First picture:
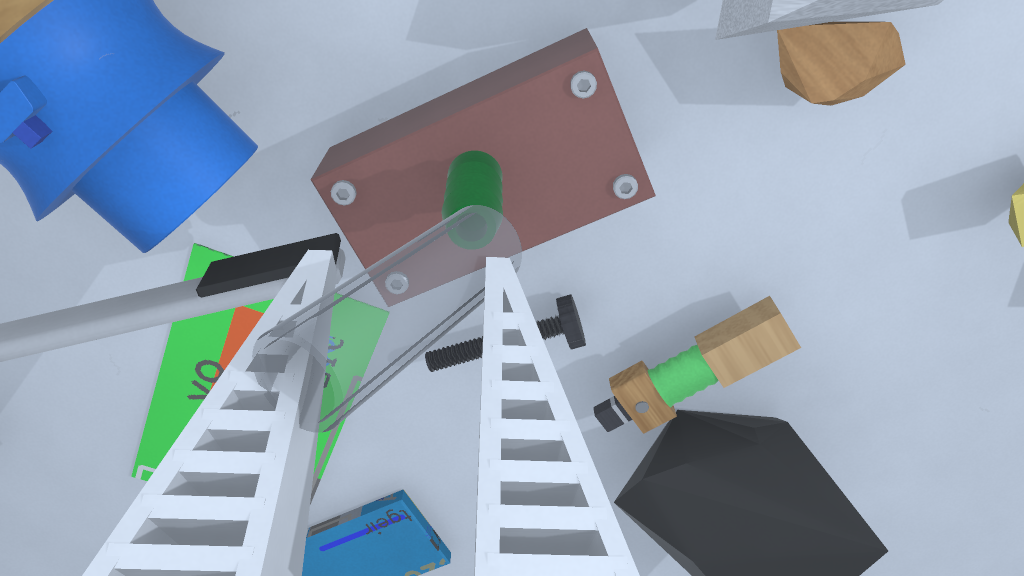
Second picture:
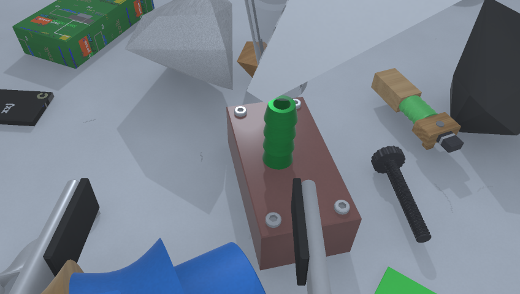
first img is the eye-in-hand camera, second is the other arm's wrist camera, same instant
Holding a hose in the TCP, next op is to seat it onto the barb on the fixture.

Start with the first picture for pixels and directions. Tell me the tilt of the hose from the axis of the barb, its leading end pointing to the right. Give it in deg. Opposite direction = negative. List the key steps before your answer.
Leading end at (484, 245)
30 mm back along its center line: (386, 316)
If it were straight, that would be at (481, 331)
The difference has a component of 97.2 px to the left
At about 6.68 px/mm, that's 97.2 / 6.68 = 14.6 mm
Its tail end leans asin(14.6 / 30) = 29° that way, so its leading end points to the right
Answer: 29
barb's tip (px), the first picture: (471, 227)
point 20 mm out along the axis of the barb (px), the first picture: (467, 275)
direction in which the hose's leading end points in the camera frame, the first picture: [0.47, -0.41, 0.78]
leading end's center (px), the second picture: (284, 79)
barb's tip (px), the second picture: (281, 103)
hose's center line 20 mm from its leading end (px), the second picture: (282, 49)
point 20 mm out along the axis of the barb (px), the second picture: (285, 53)
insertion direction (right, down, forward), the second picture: [-0.02, 0.69, 0.72]
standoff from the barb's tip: 8.3 mm
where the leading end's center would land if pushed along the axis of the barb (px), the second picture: (282, 98)
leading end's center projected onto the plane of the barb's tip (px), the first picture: (485, 226)
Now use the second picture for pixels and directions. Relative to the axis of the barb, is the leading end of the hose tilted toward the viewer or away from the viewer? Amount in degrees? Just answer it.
29° away
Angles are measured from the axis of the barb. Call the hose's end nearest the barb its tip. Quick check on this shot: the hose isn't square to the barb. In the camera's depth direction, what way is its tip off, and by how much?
Away from the camera, 29°
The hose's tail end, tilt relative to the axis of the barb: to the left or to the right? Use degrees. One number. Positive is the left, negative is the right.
4
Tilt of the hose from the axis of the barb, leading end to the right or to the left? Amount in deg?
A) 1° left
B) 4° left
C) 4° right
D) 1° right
C
